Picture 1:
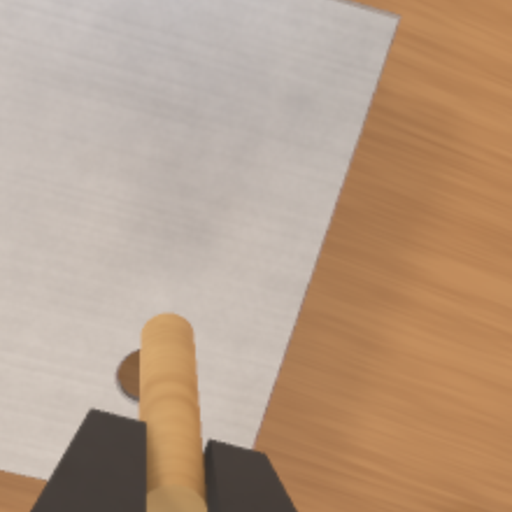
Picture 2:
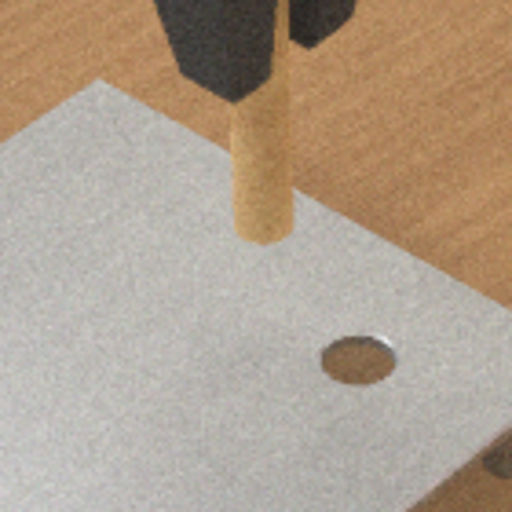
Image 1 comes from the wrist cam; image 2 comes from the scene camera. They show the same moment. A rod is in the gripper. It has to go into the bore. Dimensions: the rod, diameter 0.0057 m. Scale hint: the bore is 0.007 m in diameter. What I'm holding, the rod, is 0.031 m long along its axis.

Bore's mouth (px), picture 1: [148, 377]
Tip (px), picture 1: [167, 337]
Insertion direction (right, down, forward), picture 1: [-0.08, -0.25, 0.96]
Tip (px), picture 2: [264, 224]
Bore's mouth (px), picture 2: [358, 358]
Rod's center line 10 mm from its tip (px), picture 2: [261, 142]
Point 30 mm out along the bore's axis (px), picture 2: [355, 110]
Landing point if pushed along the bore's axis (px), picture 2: [266, 312]
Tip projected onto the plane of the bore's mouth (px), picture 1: [166, 293]
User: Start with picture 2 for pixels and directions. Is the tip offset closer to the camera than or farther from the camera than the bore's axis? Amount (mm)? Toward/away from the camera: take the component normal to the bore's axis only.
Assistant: 6.7 mm farther
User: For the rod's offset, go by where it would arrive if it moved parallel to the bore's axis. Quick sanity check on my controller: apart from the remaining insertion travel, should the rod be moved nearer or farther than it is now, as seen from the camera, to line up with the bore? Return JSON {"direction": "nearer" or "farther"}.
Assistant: {"direction": "nearer"}
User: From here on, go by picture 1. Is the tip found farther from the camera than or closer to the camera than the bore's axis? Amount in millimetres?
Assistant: 10.6 mm closer
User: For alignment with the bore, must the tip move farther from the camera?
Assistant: Yes
